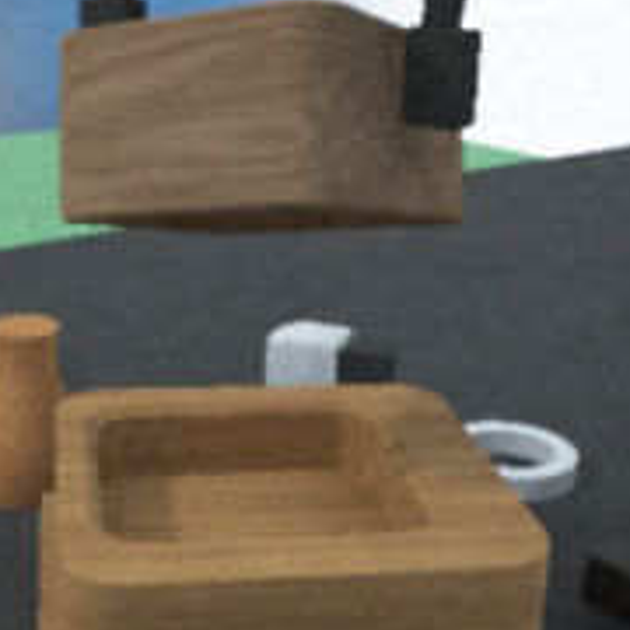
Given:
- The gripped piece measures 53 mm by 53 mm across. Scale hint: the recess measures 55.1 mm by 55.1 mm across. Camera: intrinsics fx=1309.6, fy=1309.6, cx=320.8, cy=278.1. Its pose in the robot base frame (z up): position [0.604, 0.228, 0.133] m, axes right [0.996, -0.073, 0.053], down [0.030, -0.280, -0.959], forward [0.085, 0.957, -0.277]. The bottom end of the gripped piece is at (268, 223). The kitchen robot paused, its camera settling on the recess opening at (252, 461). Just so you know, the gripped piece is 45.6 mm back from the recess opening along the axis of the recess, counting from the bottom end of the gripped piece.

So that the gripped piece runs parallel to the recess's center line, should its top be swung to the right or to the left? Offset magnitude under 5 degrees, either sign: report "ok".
ok
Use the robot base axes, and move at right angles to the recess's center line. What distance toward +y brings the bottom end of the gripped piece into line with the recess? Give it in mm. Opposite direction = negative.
5.0
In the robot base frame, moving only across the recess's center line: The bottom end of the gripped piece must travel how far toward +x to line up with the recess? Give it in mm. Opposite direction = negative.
-0.8
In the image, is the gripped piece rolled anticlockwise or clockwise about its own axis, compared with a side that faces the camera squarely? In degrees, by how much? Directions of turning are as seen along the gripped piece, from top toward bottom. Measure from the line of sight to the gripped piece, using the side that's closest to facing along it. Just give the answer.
clockwise, 32.6 degrees
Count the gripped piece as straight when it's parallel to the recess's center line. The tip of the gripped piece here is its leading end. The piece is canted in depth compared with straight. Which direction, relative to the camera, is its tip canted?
Toward the camera
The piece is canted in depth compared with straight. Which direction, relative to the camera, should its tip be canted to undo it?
Away from the camera
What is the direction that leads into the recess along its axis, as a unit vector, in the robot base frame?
[0.00, 0.00, -1.00]
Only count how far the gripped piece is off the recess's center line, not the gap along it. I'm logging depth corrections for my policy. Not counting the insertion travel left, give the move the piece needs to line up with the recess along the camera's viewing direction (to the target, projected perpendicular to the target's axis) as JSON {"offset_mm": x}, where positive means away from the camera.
{"offset_mm": 5.0}
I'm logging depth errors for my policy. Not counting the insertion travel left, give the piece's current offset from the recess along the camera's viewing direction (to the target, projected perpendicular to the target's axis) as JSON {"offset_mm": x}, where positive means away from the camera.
{"offset_mm": -5.0}
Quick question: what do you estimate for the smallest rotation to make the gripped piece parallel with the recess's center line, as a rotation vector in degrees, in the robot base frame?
[17, 2, 0]
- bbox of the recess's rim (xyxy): [93, 401, 441, 539]
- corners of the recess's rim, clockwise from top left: (93, 407), (366, 401), (441, 524), (104, 539)
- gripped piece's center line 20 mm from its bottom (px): (267, 104)
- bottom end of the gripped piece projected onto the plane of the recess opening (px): (258, 473)
